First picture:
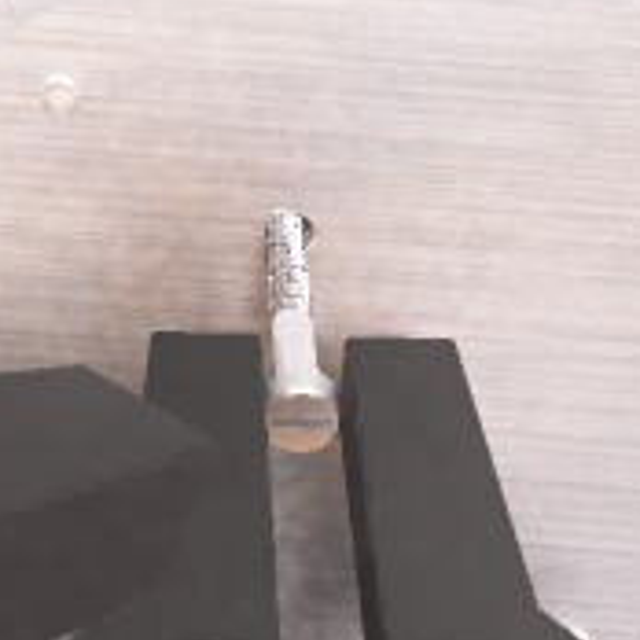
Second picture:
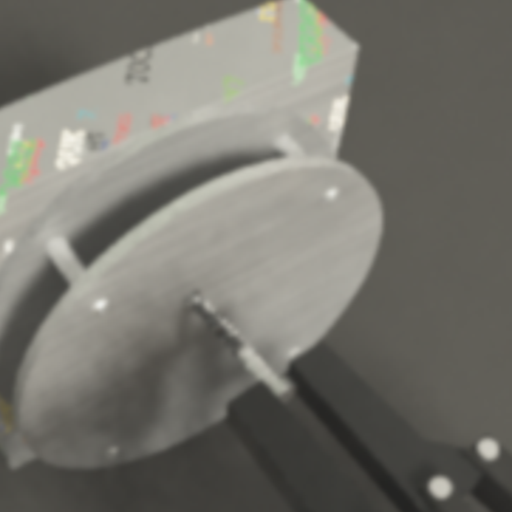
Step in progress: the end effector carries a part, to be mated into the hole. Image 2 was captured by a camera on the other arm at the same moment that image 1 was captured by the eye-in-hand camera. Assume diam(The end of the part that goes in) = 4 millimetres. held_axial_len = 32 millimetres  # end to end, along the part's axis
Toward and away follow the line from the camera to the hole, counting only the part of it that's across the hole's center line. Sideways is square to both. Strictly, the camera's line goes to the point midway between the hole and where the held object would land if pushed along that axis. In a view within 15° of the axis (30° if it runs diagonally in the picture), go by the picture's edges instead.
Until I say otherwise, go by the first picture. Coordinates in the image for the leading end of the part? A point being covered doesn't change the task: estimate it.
(283, 225)
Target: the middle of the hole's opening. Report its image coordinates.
(291, 234)
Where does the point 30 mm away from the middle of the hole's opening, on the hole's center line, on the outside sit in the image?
(281, 414)
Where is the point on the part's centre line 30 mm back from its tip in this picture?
(300, 411)
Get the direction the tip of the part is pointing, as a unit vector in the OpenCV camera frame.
[-0.02, -0.57, 0.82]
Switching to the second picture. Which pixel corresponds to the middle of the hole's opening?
(191, 298)
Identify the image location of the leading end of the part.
(197, 302)
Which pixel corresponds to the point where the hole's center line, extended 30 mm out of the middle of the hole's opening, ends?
(262, 390)
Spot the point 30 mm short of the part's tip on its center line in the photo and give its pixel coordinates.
(279, 392)
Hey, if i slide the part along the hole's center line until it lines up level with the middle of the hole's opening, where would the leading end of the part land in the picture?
(188, 290)
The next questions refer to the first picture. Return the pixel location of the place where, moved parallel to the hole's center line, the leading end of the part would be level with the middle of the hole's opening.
(284, 205)
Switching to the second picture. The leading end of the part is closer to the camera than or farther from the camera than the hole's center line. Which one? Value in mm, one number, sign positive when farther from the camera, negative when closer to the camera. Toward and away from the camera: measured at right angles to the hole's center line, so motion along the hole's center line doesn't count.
-3.8
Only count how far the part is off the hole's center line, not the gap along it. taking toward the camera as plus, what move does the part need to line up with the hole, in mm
-3.8 mm
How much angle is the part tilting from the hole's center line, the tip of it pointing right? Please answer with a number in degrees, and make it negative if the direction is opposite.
-4
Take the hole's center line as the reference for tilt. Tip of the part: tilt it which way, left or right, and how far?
4° to the right
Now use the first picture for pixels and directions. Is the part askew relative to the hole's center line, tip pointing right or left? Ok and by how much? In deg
left, 5 degrees
